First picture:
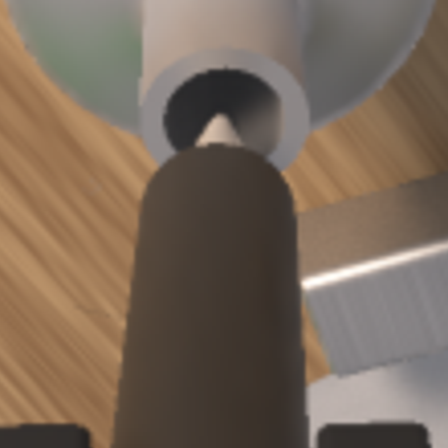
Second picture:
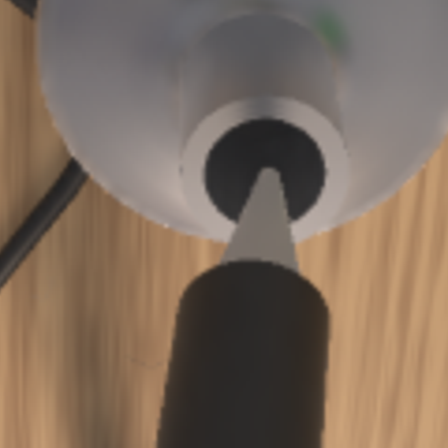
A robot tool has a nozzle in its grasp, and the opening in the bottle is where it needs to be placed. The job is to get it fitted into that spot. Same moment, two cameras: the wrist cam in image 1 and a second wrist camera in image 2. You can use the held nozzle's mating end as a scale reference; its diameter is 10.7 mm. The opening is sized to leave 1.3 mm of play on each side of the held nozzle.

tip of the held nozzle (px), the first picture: [220, 125]
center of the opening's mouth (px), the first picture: [224, 121]
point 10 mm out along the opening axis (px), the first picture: [226, 172]
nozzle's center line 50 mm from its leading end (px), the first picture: [214, 337]
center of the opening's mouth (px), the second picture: [264, 174]
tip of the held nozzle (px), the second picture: [269, 176]
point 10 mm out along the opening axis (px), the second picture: [267, 216]
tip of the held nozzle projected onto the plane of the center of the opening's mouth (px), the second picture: [269, 174]
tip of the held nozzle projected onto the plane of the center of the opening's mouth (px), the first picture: [220, 123]
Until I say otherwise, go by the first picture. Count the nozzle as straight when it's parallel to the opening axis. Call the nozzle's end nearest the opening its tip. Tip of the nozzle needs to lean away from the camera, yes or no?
No
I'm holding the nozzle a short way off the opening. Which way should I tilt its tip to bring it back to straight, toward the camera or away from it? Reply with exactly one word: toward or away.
toward
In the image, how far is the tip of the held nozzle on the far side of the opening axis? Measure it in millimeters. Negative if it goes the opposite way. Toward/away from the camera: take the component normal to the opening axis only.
0.3
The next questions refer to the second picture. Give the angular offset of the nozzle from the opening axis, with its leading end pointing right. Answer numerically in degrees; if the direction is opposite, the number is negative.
6
